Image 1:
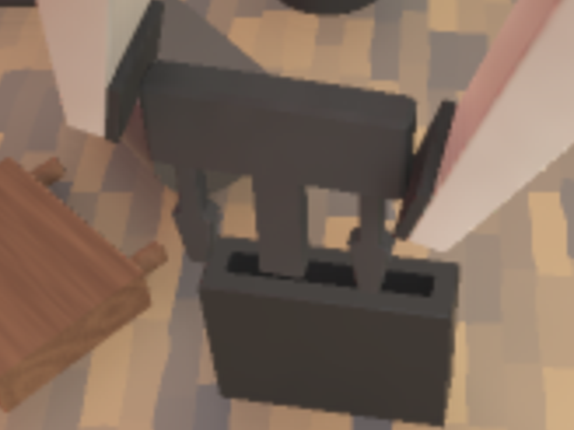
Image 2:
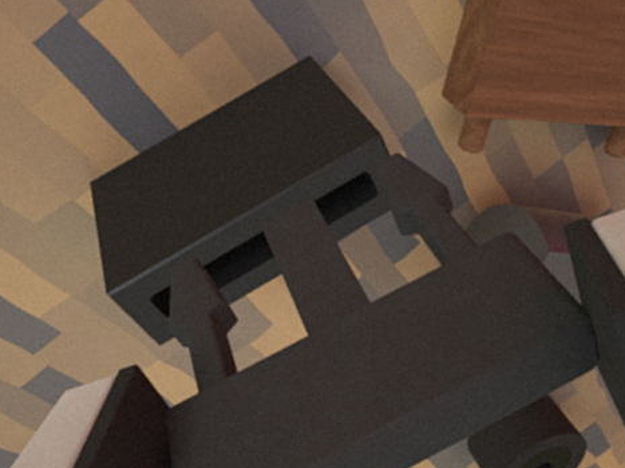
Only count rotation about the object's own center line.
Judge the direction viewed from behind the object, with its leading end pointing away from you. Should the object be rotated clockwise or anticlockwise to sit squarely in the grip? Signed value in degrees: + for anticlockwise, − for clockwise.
2
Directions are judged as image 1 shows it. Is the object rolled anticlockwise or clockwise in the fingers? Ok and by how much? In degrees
clockwise, 2 deg
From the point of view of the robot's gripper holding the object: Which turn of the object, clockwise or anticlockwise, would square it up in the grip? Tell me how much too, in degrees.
anticlockwise, 2 deg
